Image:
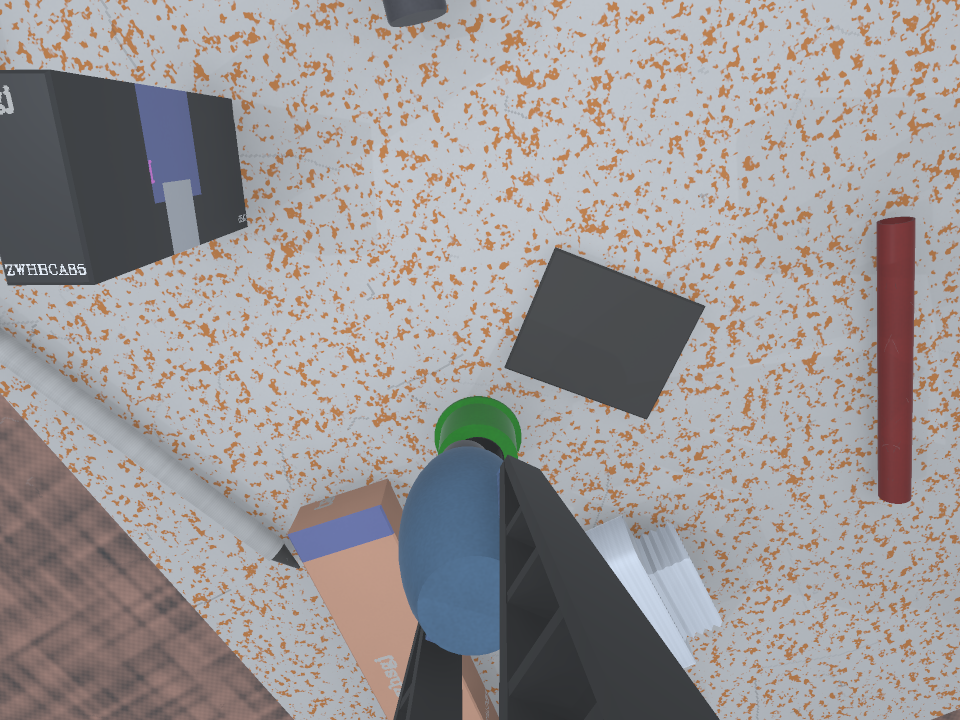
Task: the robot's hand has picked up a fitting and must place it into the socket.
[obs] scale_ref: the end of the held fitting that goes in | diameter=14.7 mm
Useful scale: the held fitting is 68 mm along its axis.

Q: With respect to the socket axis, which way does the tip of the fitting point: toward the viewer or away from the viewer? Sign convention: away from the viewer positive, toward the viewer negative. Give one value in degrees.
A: 5.5
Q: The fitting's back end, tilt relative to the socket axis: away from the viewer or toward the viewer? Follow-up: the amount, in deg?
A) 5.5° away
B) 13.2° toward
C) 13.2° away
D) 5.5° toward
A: D
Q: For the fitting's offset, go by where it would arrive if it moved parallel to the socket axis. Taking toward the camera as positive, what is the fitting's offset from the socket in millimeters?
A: 1.8 mm
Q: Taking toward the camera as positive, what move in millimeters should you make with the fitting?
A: -1.8 mm
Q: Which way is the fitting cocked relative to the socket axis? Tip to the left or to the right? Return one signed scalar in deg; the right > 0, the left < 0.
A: -2.7
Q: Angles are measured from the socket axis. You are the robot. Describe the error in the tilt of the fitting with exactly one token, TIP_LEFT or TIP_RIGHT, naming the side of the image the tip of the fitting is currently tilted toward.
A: TIP_LEFT
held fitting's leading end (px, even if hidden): (464, 462)
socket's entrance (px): (477, 461)
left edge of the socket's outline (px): (452, 460)
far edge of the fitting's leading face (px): (464, 484)
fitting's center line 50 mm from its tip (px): (470, 554)
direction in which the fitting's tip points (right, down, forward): [-0.05, -0.24, 0.97]
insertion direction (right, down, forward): [0.00, -0.33, 0.94]
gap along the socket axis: 4.3 mm
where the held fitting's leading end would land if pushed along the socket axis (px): (465, 455)
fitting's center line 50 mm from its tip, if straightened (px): (459, 573)
